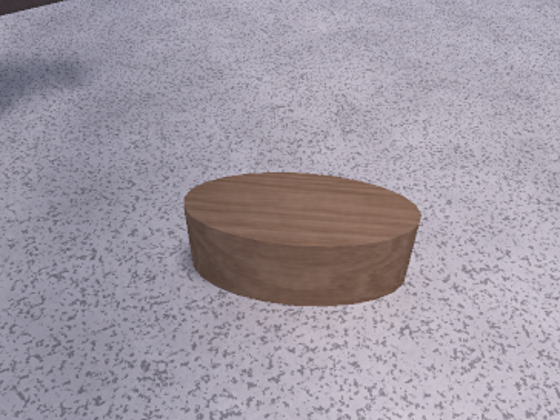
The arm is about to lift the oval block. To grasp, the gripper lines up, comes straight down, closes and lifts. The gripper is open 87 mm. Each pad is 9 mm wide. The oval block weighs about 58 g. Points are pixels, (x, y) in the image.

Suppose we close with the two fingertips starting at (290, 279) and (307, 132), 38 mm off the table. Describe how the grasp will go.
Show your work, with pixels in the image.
Way in: clear.
Between the pads: nothing. They close 6 mm short of it.
Answer: The fingers miss it, and close on air.
